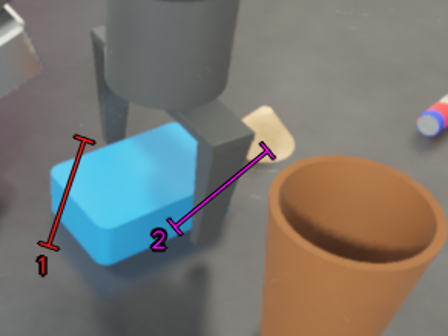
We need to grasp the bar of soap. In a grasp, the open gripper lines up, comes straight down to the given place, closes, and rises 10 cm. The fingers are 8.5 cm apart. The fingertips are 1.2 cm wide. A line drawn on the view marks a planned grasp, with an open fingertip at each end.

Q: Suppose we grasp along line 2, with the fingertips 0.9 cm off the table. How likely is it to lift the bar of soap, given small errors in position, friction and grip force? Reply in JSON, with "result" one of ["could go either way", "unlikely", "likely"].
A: {"result": "unlikely"}
